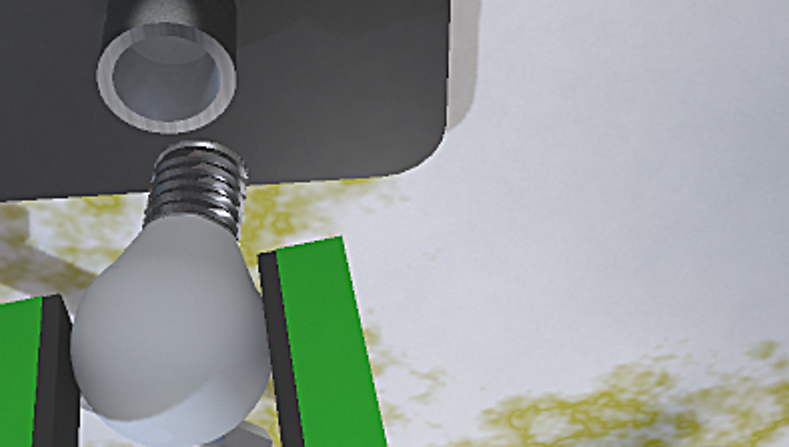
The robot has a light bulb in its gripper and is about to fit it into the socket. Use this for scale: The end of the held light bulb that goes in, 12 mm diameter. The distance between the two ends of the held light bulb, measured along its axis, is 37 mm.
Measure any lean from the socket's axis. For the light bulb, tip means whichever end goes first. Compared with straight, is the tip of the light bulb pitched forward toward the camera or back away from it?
The tip is pitched forward toward the camera.
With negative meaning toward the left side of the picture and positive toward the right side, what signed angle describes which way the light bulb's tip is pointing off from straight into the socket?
+5°
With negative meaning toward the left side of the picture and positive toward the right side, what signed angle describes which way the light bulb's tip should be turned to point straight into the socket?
-5°
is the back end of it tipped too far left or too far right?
left
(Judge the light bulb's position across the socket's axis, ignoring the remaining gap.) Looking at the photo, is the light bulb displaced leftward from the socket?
No
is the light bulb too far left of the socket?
no
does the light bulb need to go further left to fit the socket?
yes
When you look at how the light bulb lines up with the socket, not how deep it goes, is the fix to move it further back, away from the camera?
No
